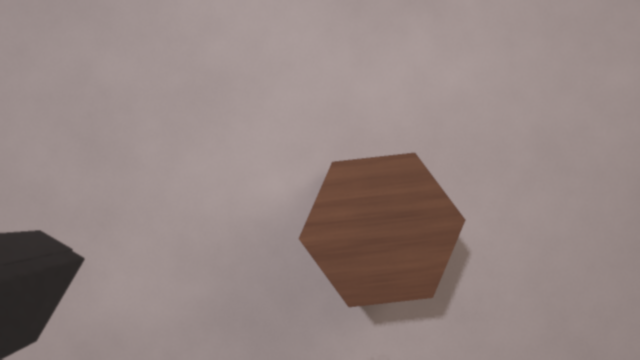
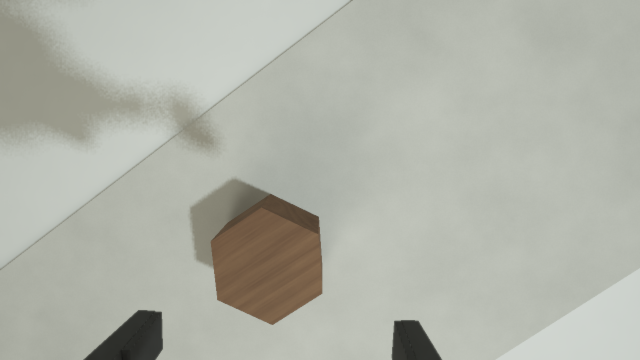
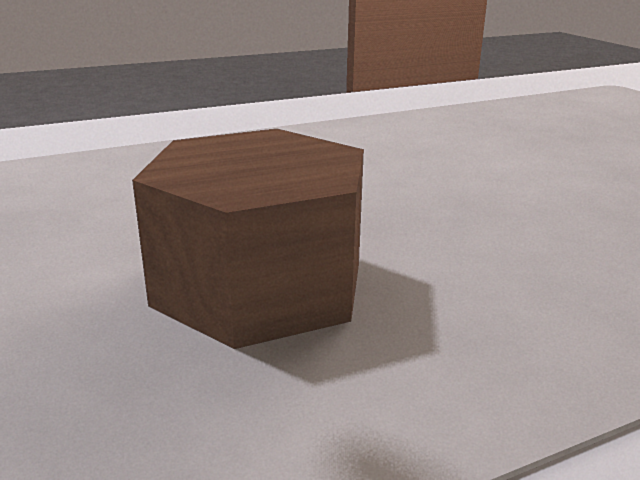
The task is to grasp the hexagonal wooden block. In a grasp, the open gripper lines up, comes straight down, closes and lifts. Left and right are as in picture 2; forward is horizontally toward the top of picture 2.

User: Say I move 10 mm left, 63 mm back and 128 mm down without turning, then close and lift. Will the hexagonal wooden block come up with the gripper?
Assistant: No

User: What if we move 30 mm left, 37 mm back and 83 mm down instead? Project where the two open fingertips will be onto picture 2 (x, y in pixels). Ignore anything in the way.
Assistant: (172, 312) and (300, 316)

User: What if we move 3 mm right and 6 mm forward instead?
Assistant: (174, 310) and (405, 318)
